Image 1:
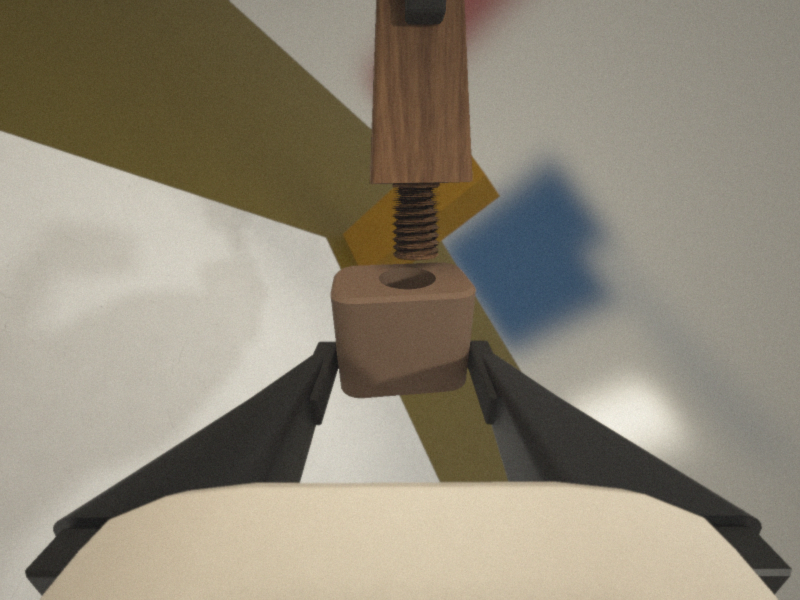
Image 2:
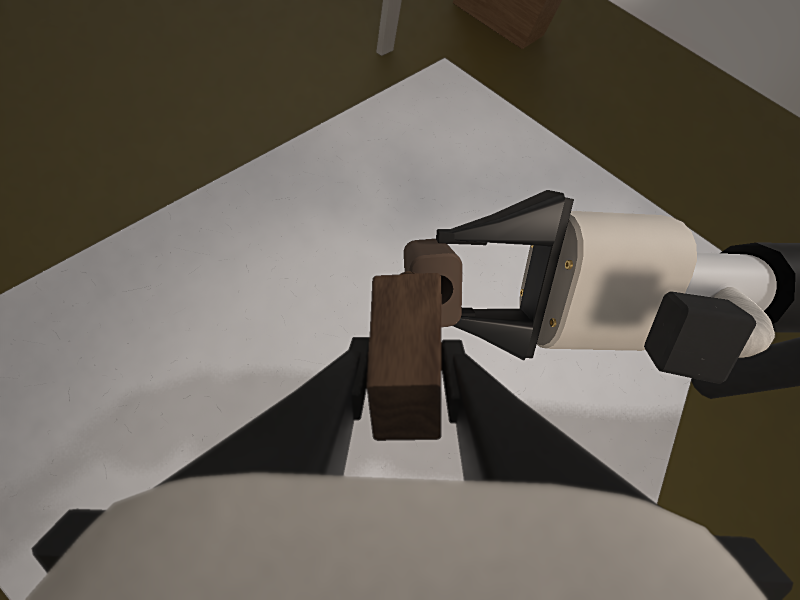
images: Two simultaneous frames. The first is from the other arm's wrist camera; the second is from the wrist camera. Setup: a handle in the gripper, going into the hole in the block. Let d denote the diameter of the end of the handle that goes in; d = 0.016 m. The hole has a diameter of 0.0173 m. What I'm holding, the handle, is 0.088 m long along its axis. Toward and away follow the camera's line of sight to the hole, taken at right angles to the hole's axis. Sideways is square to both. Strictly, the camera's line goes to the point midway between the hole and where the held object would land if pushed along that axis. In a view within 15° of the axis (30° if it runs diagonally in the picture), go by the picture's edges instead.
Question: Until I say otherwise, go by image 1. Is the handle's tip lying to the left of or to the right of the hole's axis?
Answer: Right
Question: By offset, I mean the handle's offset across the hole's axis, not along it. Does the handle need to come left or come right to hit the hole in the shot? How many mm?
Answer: Left, 2.7 mm
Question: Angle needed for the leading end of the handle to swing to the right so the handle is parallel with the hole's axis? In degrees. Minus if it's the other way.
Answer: -0.9
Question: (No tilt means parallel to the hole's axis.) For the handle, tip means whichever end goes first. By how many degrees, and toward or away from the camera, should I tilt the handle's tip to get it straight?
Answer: 6.7 degrees, away from the camera.
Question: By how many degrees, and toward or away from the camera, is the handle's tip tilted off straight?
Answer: 6.7 degrees, toward the camera.
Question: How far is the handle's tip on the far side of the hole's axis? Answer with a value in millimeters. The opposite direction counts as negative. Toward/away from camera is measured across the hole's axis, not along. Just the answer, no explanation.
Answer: 15.3
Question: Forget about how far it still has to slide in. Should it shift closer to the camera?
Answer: Yes
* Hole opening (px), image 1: (407, 277)
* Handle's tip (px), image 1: (415, 255)
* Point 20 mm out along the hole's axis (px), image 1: (407, 210)
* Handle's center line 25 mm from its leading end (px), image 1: (415, 177)
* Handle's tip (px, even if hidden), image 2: (408, 285)
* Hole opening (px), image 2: (436, 290)
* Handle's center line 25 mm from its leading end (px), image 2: (407, 307)
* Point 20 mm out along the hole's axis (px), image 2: (445, 306)
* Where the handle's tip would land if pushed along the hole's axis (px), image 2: (408, 284)
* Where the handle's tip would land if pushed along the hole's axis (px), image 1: (415, 260)
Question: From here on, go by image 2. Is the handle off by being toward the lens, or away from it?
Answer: Toward the lens, 9.3 mm.
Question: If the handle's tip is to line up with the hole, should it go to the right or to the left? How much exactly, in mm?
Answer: Right, 12.5 mm
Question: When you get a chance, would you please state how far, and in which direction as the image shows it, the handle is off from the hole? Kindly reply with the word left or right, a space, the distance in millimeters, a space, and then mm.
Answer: left 12.5 mm
